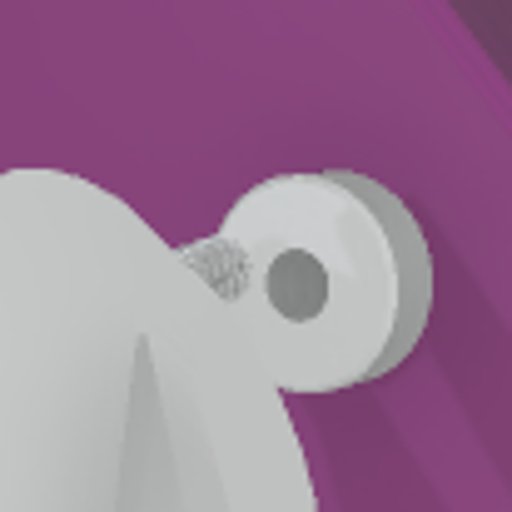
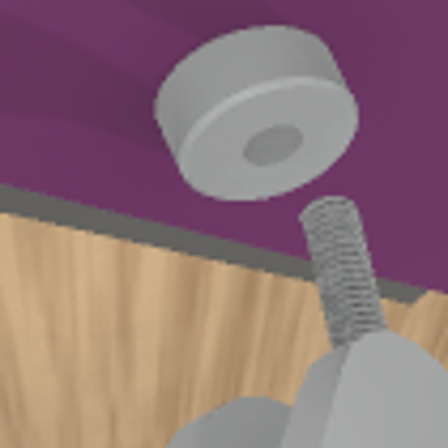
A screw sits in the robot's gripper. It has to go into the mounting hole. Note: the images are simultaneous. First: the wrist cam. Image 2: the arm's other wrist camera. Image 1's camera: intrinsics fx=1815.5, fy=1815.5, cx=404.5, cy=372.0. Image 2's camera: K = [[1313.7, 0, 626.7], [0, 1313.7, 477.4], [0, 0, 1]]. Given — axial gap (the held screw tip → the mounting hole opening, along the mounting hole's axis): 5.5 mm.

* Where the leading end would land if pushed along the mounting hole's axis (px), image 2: (298, 149)
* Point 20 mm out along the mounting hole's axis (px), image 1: (84, 324)
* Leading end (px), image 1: (220, 270)
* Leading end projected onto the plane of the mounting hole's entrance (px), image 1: (271, 261)
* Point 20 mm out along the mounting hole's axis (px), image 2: (391, 390)

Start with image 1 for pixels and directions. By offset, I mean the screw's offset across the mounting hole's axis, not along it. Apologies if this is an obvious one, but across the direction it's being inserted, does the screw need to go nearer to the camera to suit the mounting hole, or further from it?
nearer

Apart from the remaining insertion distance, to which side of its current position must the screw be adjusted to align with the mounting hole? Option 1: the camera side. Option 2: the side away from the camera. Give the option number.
1
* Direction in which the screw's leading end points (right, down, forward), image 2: [-0.28, -0.89, 0.35]
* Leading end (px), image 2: (329, 212)
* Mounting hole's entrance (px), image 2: (273, 146)
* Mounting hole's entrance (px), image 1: (297, 285)
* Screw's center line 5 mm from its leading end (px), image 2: (344, 272)

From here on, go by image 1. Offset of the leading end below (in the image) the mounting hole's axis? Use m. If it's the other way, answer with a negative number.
-0.0016
